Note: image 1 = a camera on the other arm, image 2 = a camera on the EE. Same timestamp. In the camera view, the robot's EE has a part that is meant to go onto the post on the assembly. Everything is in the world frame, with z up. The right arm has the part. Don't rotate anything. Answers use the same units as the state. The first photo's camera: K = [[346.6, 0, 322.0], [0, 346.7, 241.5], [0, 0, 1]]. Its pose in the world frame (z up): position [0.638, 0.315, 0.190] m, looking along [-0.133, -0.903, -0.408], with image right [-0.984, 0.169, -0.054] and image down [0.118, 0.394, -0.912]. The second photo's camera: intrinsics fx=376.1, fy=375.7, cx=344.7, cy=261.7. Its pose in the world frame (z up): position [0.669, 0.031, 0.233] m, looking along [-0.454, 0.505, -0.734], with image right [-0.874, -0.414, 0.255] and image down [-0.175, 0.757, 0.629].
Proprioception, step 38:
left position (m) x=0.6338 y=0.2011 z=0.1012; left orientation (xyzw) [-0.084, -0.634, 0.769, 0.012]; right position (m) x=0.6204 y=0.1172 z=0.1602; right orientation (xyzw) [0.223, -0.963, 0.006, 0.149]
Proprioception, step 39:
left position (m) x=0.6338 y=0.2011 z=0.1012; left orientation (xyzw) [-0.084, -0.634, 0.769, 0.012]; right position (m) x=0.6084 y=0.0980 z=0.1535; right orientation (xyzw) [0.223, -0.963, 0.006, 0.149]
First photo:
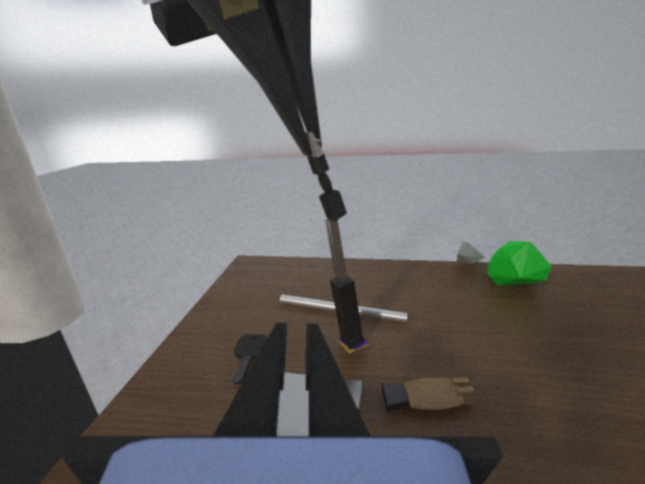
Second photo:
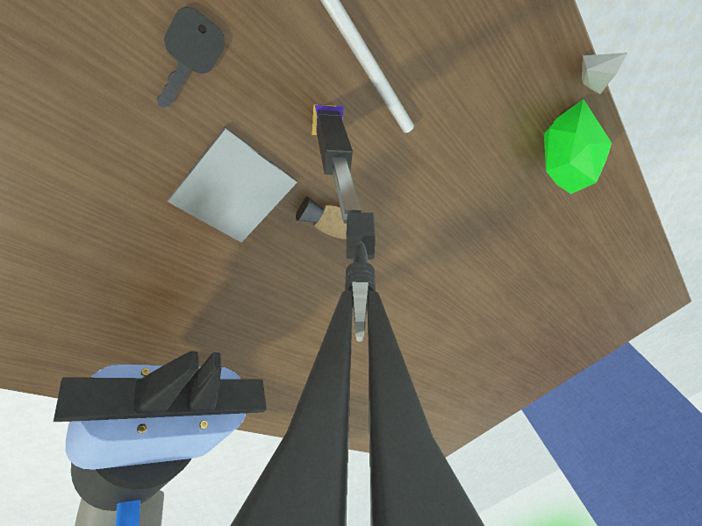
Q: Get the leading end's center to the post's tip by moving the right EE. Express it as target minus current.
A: x=0.0040 y=-0.0012 z=-0.0016
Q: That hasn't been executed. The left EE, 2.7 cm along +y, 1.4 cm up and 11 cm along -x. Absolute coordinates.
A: x=0.5238 y=0.2281 z=0.1152
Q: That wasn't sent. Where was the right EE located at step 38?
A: x=0.6204 y=0.1172 z=0.1602
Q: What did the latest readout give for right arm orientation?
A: [0.223, -0.963, 0.006, 0.149]
